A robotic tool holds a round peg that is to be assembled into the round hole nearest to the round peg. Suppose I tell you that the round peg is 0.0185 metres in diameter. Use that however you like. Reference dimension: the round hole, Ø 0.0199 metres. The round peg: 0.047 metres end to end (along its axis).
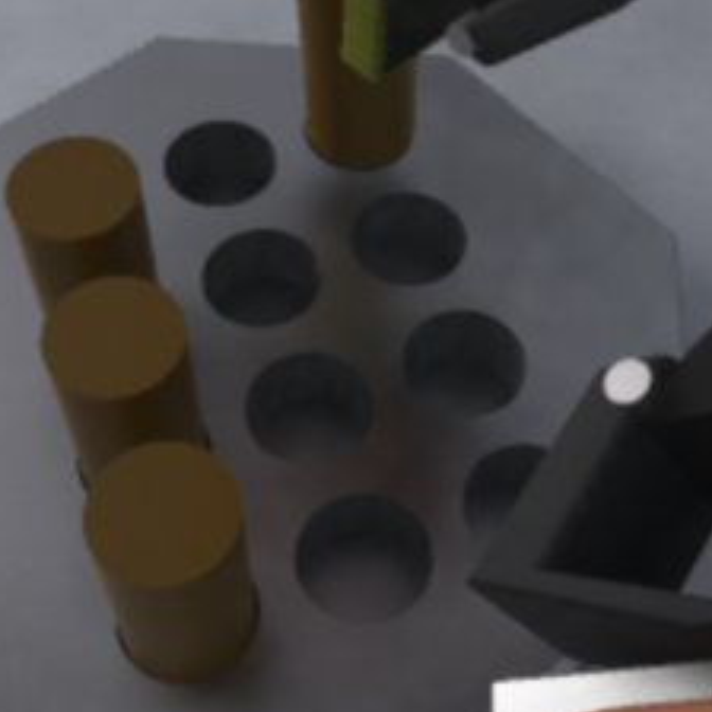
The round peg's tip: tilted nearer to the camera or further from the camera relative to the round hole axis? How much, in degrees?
1 degree nearer
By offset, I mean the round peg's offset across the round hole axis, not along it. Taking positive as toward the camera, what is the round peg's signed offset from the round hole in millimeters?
+8.5 mm
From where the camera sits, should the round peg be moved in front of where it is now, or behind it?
behind
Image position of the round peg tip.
(361, 124)
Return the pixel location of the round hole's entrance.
(359, 129)
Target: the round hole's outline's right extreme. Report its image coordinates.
(414, 131)
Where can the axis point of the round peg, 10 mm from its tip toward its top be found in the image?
(360, 82)
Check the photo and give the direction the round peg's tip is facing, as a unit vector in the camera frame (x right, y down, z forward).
[0.01, 0.59, 0.81]
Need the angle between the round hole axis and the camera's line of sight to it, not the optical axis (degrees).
42
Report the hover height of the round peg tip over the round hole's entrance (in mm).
10.6
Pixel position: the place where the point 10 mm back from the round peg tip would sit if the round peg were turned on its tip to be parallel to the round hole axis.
(362, 83)
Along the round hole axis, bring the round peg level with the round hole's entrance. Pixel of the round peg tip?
(360, 165)
